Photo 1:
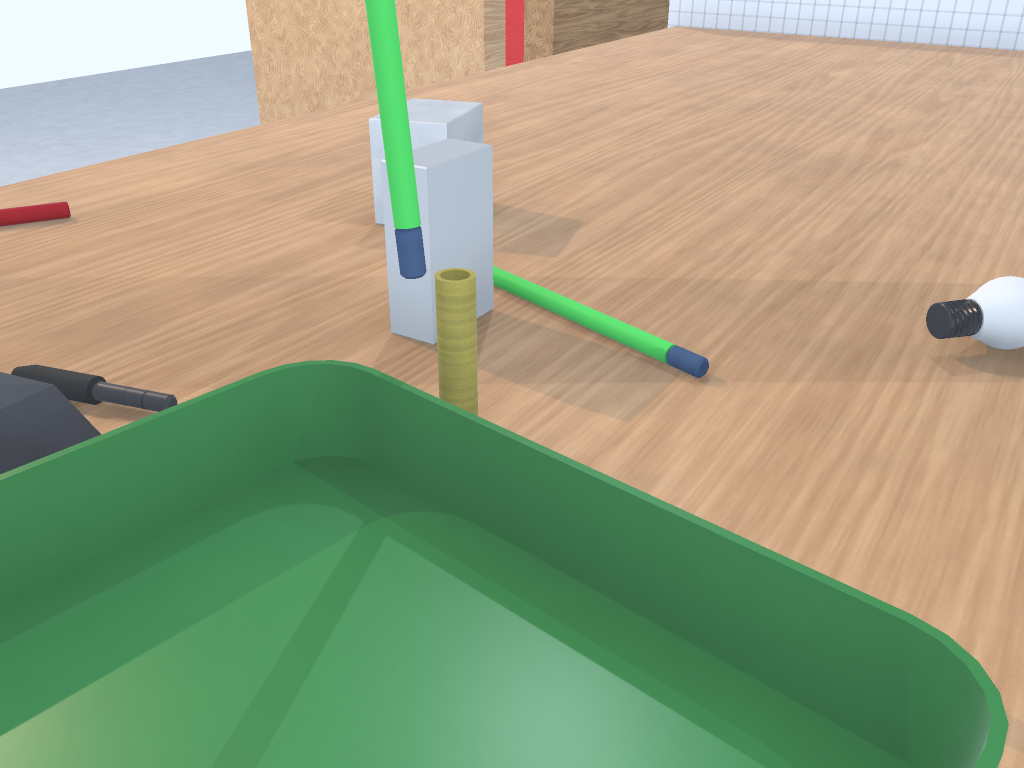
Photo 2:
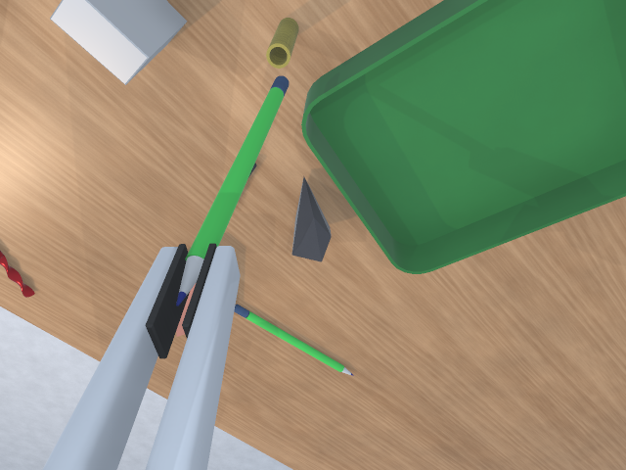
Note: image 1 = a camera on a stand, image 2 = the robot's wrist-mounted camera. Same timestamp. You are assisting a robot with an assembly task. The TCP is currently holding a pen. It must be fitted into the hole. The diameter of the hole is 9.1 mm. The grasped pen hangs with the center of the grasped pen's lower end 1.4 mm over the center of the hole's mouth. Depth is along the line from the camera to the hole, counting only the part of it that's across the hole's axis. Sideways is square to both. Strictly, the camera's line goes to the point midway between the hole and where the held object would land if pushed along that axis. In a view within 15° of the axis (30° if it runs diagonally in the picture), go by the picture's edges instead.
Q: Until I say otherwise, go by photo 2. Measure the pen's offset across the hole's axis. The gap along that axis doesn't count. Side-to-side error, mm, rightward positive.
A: 6 mm
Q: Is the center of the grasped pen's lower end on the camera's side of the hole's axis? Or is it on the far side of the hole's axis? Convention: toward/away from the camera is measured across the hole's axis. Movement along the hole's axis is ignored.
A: far side
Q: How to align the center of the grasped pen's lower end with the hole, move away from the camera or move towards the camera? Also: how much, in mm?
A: 11 mm towards
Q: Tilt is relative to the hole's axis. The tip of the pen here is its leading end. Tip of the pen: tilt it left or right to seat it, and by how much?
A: Left by 3°
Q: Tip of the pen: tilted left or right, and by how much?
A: Right by 3°
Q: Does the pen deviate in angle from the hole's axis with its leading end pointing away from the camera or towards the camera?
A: towards
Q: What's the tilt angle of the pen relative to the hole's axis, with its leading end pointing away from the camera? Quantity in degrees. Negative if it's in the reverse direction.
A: -5
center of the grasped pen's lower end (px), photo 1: (413, 276)
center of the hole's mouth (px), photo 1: (455, 275)
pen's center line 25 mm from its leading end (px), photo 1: (403, 190)
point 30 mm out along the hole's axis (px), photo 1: (452, 174)
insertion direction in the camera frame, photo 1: [0.00, 0.88, 0.47]
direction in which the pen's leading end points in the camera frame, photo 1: [0.08, 0.91, 0.40]
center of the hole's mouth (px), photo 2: (278, 56)
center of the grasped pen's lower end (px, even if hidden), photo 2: (282, 82)
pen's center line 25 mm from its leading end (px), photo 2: (272, 103)
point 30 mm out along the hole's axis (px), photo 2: (270, 77)
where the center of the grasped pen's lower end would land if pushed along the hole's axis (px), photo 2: (282, 81)
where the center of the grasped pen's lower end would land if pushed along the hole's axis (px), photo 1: (414, 280)
